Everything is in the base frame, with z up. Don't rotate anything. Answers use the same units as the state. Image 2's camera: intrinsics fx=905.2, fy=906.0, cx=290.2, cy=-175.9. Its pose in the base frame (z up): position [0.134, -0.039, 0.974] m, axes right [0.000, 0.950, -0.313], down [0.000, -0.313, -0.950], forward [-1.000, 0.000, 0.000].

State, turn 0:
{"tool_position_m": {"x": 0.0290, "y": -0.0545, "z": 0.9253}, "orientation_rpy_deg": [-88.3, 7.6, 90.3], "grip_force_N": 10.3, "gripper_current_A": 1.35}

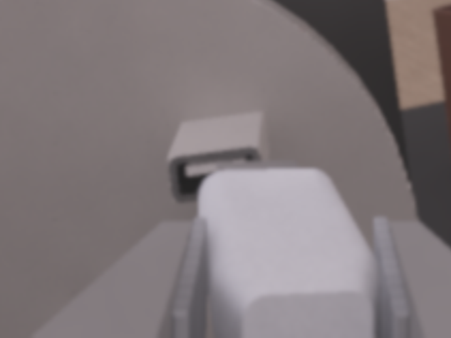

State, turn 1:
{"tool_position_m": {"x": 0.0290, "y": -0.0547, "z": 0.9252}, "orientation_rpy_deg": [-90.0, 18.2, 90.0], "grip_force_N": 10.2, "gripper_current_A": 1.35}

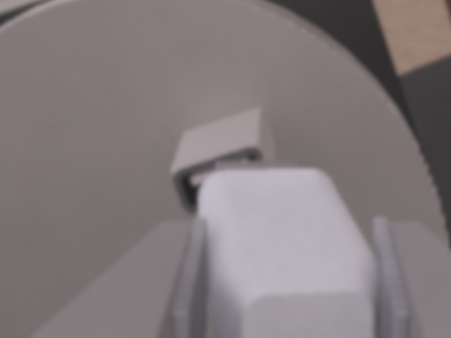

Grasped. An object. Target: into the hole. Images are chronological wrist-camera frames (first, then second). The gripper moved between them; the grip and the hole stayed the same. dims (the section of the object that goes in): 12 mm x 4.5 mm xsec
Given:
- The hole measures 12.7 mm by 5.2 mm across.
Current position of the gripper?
{"x": 0.0290, "y": -0.0547, "z": 0.9252}

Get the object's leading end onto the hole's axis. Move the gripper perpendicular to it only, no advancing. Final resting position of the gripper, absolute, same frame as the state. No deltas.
{"x": 0.0290, "y": -0.0622, "z": 0.9218}
